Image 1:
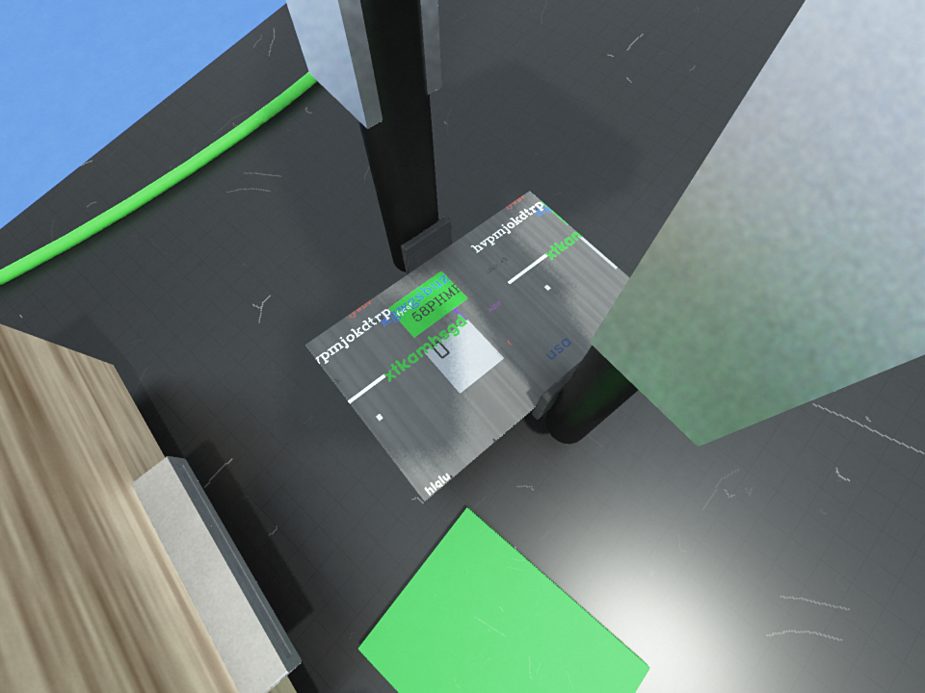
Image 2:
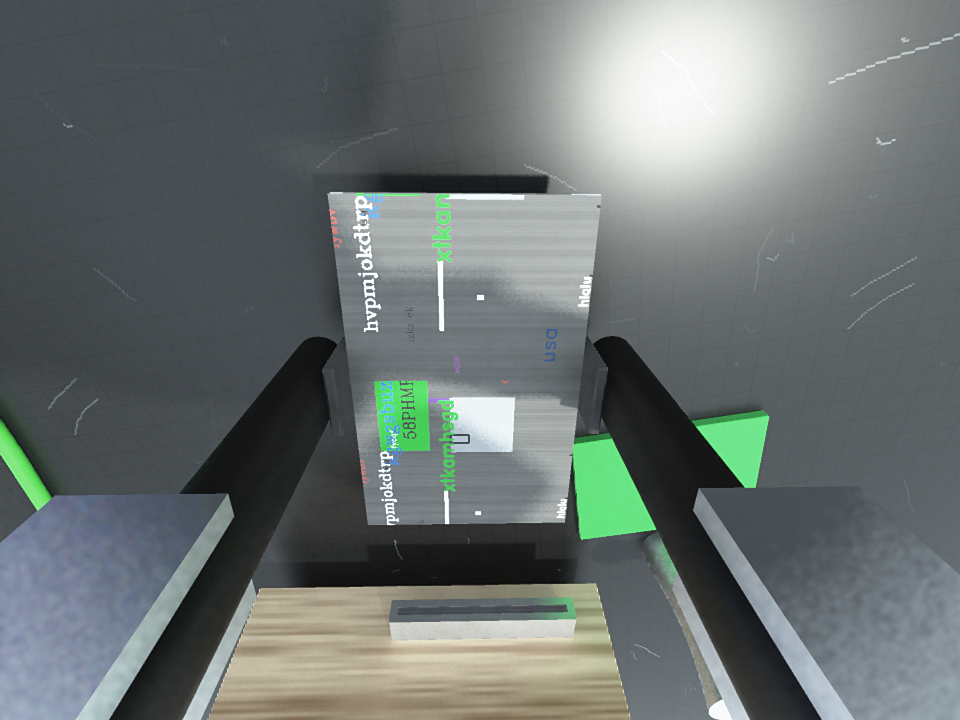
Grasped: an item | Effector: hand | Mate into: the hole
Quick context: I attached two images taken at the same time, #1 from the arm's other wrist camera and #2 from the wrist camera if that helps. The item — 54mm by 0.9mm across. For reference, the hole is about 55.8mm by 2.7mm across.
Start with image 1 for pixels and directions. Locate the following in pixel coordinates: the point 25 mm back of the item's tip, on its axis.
[435, 361]

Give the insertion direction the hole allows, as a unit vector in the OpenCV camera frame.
[-0.76, 0.63, -0.15]

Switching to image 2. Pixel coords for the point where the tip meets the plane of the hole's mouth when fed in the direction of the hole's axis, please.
[466, 615]

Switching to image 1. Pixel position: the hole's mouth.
[230, 553]

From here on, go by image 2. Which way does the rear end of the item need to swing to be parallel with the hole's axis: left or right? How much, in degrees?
0 deg

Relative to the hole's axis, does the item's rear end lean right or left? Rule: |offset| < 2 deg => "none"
none

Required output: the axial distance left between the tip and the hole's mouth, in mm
44.5

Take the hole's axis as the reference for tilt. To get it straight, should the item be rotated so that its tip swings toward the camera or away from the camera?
Away from the camera

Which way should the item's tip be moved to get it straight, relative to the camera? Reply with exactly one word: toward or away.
away

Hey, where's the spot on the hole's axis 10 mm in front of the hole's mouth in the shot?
[483, 591]

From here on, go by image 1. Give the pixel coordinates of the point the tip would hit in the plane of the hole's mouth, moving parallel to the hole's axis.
[216, 535]

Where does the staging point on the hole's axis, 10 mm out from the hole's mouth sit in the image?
[264, 525]

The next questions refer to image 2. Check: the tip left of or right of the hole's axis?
left

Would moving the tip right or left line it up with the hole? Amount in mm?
5.3 mm right

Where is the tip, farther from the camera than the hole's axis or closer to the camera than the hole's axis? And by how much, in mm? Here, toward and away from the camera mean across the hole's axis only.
2.1 mm closer

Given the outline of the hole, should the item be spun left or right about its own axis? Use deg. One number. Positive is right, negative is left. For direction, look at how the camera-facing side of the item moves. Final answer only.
0

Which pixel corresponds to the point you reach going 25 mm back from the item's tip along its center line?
[466, 448]

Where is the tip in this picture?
[466, 523]

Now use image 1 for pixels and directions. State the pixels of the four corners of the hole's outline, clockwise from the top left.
[176, 464], [183, 464], [292, 655], [287, 659]

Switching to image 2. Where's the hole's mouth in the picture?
[483, 609]

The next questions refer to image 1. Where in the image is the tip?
[360, 418]

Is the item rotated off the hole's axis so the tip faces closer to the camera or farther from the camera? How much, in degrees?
6 deg closer

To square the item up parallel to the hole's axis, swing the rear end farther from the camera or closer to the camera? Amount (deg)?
6 deg closer
